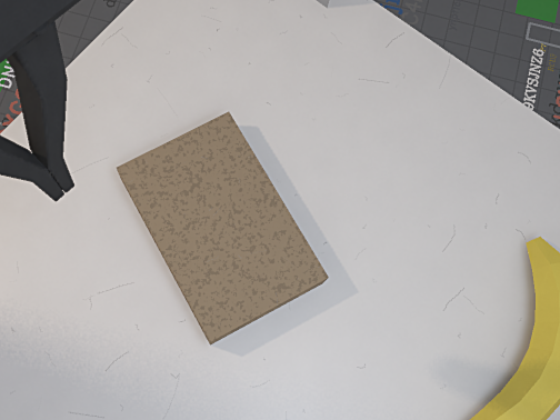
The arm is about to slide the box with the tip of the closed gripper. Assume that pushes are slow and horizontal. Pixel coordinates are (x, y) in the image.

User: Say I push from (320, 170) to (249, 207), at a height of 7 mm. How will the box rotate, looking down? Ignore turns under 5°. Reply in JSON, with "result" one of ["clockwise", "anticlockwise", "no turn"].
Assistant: {"result": "no turn"}
